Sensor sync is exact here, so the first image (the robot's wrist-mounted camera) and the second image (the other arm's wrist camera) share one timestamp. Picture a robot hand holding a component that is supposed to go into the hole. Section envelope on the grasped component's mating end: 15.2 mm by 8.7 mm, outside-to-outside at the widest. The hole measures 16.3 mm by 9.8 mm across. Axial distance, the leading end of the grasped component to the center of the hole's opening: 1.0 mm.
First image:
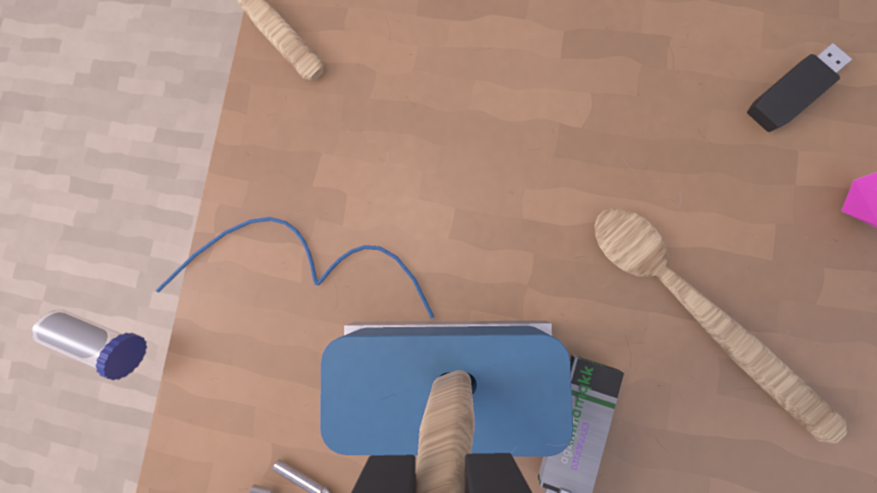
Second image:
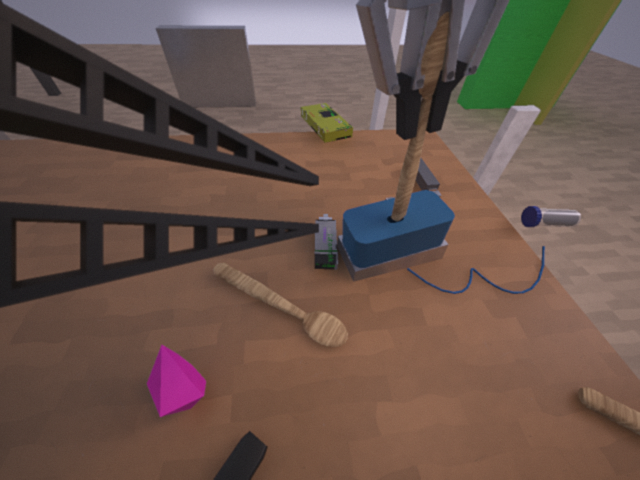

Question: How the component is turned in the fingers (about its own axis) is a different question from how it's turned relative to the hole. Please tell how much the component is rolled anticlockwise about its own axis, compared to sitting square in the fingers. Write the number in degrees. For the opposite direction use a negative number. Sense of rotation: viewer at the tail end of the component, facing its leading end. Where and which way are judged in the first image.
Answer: 20
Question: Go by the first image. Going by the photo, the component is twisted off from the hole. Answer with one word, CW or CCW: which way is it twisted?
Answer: CCW
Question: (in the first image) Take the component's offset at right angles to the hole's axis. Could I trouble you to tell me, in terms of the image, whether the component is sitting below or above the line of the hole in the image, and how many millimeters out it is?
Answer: Above, 1 mm
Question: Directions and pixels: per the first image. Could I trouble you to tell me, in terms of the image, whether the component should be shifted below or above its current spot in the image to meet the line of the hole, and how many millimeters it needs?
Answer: Below, 1 mm
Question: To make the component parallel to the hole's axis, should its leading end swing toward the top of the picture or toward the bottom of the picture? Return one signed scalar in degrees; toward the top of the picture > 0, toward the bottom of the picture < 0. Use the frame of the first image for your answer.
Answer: 0
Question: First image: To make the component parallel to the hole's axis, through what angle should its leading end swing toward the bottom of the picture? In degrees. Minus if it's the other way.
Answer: 0
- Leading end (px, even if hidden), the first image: [451, 382]
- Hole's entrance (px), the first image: [456, 385]
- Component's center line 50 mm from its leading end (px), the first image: [447, 423]
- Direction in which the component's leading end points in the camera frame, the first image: [0.06, 0.10, 0.99]
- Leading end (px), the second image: [397, 218]
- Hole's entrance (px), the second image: [395, 218]
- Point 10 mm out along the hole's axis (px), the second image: [397, 210]
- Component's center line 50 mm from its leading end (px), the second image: [408, 172]
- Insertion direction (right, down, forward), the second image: [0.05, 0.65, 0.76]
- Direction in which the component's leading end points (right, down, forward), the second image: [0.05, 0.65, 0.76]
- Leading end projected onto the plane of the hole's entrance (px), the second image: [397, 219]
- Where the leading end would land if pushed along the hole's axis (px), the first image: [451, 381]
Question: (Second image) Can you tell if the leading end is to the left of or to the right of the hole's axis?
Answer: Right
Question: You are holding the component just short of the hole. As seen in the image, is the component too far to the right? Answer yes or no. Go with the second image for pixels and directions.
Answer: Yes
